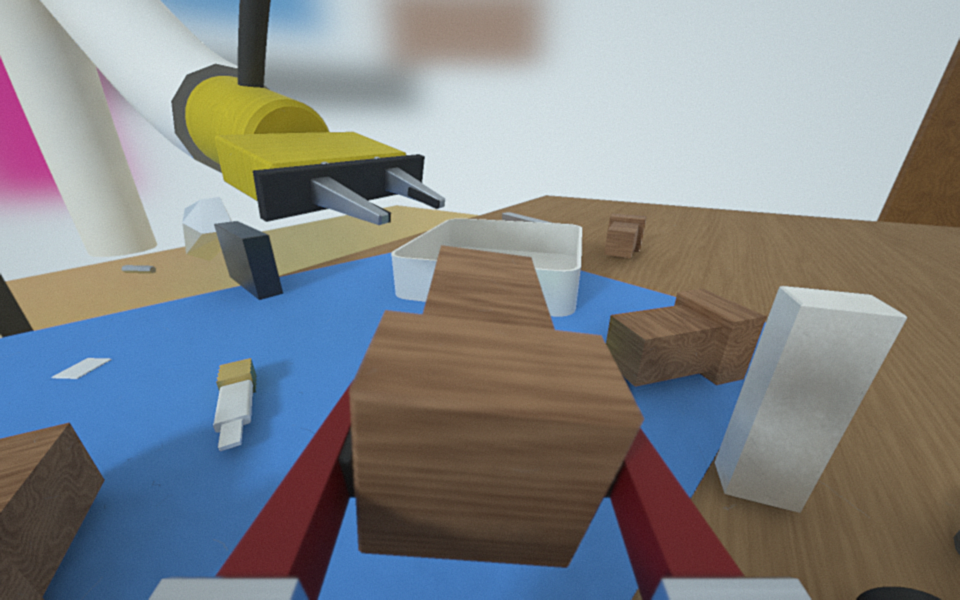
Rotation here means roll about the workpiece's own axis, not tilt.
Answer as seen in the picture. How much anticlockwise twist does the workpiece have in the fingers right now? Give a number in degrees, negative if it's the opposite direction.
-8
